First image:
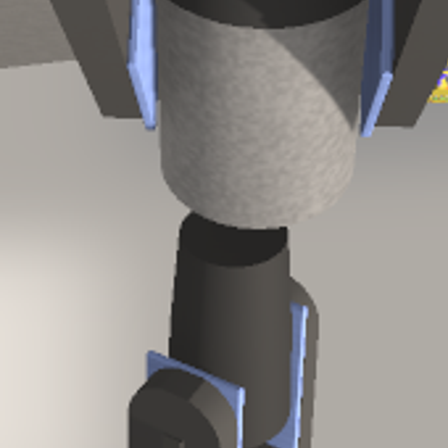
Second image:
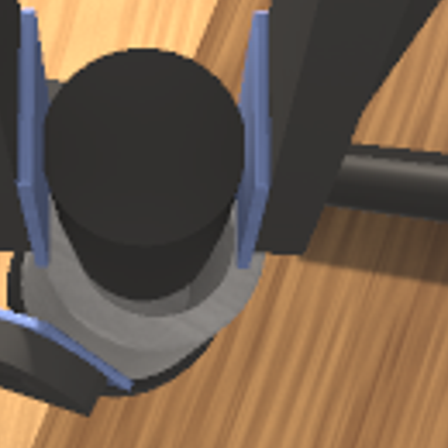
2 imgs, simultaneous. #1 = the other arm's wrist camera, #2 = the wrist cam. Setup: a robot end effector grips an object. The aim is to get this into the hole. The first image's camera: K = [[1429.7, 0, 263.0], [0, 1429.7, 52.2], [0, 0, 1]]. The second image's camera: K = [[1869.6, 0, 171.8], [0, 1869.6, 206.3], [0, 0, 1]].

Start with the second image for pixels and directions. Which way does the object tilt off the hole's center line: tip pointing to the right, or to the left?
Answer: Right
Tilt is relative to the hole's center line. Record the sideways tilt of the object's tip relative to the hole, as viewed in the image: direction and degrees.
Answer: Right, 7°
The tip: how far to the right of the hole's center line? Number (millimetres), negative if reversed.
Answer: -3.0
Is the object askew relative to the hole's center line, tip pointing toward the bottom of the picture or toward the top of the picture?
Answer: Down
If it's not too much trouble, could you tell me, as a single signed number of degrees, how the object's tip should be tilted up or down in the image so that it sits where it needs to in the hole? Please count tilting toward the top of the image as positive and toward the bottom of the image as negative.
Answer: +4°
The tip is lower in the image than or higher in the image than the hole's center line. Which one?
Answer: Lower
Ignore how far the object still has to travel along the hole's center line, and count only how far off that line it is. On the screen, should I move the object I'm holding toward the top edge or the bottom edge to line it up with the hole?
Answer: top
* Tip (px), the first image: (233,232)
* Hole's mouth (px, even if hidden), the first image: (257,160)
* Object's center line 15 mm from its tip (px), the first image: (231,314)
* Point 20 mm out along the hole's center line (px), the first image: (253,262)
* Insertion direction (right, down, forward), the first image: [0.03, -0.77, -0.63]
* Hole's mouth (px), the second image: (155,236)
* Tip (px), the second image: (143,232)
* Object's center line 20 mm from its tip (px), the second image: (143,182)
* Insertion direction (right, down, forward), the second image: [-0.15, 0.19, 0.97]
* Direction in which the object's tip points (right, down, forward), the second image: [-0.02, 0.25, 0.97]
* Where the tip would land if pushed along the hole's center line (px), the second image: (129,251)
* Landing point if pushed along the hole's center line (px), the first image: (235,169)
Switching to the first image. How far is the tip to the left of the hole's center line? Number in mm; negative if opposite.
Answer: 2.9
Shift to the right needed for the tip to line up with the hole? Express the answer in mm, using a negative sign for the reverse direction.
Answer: 2.9
